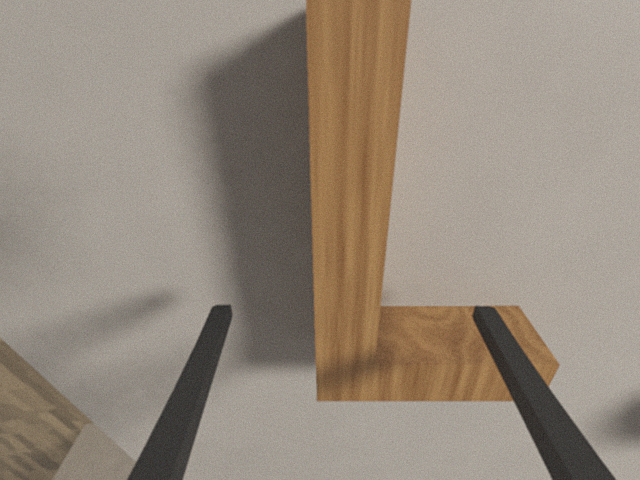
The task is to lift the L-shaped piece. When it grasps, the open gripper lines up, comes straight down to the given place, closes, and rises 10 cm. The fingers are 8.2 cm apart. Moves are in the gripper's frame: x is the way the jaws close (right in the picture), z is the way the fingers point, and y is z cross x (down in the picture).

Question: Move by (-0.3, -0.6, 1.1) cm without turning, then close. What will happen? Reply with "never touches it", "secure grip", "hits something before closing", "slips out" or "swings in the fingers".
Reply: secure grip
